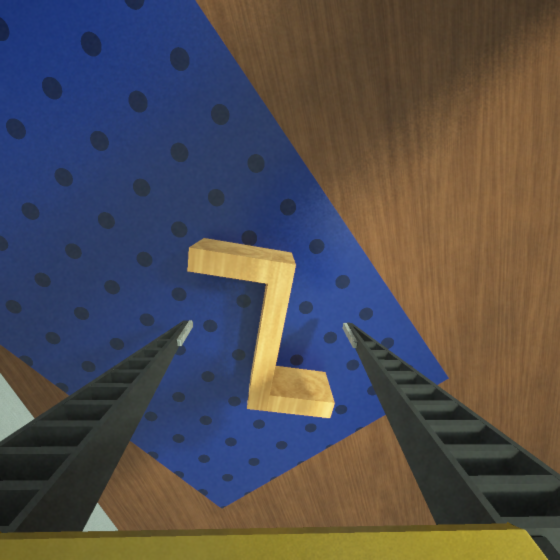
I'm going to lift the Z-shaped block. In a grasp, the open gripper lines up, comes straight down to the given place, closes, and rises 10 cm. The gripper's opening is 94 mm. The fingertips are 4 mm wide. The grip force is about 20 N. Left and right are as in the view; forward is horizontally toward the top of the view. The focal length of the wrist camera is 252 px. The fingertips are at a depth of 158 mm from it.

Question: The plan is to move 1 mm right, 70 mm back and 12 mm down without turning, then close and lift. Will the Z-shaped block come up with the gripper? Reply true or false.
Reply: false
